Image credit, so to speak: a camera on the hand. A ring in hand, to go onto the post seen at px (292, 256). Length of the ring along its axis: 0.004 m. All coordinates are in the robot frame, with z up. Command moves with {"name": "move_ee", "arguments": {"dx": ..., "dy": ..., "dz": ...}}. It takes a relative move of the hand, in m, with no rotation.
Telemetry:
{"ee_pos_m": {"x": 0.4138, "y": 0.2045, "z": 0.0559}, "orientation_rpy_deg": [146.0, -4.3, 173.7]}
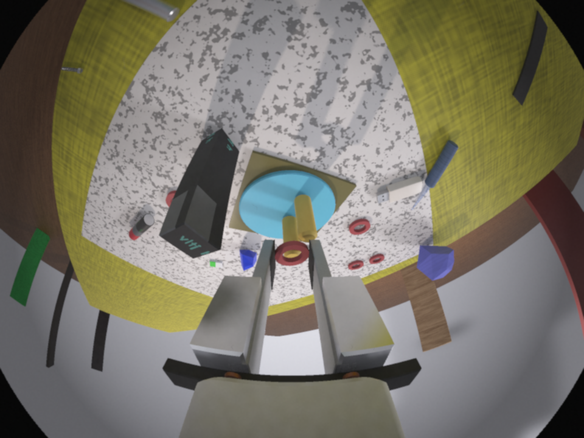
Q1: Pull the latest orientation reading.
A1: [146.0, -4.3, 173.7]
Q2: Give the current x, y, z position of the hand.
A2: {"x": 0.4138, "y": 0.2045, "z": 0.0559}
